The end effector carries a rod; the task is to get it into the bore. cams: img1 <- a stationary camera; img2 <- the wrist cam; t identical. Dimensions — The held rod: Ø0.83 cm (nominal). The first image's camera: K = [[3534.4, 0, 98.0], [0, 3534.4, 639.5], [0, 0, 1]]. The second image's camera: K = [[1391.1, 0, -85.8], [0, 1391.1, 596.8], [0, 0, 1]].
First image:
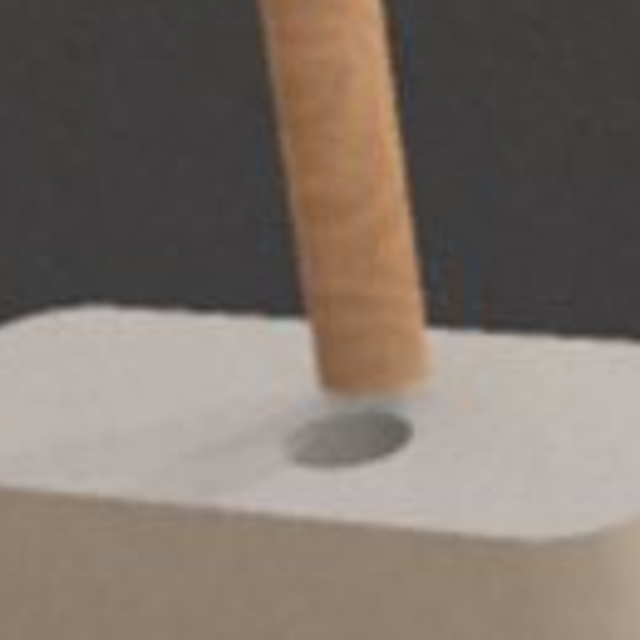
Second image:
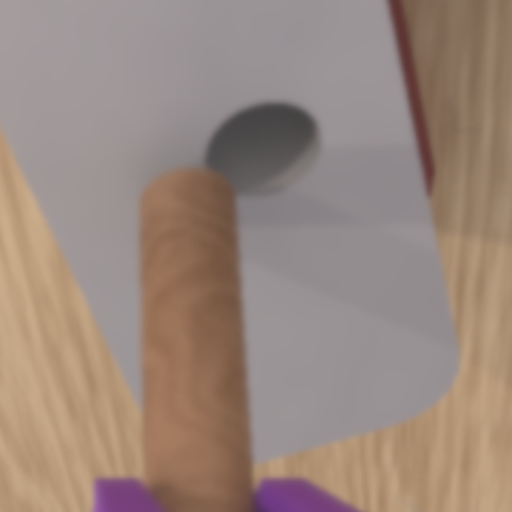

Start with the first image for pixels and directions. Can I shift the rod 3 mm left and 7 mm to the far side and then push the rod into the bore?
Not yet. That move goes the wrong way. Swing the rod's tail end 6° to the near side, pivoting on its tip. Move the rod 3 mm left and 7 mm to the near side. Then slide it straight in.

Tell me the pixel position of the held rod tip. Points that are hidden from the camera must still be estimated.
[374, 377]

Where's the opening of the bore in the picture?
[347, 440]

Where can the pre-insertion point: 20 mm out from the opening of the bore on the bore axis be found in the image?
[305, 178]

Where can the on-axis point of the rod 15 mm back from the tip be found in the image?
[345, 178]

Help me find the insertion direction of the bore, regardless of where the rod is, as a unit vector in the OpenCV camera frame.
[0.17, 0.88, 0.44]

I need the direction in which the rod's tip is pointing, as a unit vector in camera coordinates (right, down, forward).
[0.16, 0.93, 0.34]

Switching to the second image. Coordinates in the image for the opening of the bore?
[262, 151]

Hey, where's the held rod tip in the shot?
[187, 203]

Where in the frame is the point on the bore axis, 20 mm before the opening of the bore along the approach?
[300, 318]

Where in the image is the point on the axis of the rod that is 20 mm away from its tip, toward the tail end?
[194, 387]

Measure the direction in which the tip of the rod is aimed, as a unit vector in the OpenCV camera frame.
[0.07, -0.87, 0.49]

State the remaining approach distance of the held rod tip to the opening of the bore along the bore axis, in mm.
2 mm

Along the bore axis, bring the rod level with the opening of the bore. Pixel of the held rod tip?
[185, 191]

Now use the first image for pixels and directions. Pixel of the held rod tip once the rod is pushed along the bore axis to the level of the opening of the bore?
[377, 397]
